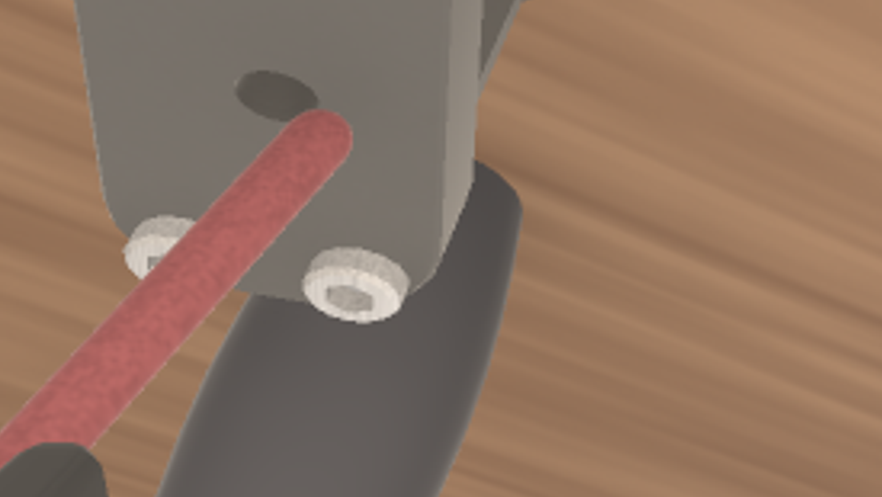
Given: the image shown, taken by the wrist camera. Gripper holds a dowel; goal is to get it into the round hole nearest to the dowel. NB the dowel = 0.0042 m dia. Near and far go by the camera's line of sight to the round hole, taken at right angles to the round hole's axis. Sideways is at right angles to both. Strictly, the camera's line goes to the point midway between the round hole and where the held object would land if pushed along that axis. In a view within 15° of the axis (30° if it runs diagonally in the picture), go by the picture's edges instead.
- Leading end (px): x=336, y=119
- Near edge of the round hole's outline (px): x=287, y=75
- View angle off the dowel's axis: 58.5°
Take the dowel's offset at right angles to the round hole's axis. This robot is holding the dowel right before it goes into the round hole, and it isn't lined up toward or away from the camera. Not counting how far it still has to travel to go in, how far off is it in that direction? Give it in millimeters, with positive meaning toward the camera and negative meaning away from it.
+3 mm
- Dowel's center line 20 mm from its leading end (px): x=116, y=362
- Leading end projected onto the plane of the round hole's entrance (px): x=350, y=92
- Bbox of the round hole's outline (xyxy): [234, 71, 319, 122]
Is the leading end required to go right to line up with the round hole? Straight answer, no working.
No
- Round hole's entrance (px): x=277, y=96
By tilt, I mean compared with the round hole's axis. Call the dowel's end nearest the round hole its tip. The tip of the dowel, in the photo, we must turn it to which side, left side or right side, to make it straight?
left
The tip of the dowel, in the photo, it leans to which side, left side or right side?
right
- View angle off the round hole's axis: 56.4°
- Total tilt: 13.5°
